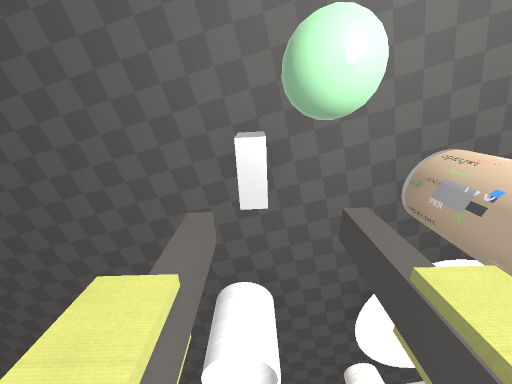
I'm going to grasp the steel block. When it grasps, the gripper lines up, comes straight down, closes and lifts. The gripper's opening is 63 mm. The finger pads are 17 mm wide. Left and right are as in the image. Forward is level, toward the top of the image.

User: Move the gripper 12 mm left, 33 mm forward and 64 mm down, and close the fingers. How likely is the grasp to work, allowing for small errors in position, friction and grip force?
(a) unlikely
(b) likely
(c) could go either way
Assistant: c

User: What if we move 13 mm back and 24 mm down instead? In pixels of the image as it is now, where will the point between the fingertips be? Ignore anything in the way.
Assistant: [272, 222]

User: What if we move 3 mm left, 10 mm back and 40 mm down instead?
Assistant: [267, 207]

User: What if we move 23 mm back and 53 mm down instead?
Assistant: [269, 214]

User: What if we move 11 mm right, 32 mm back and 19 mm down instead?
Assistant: [289, 252]
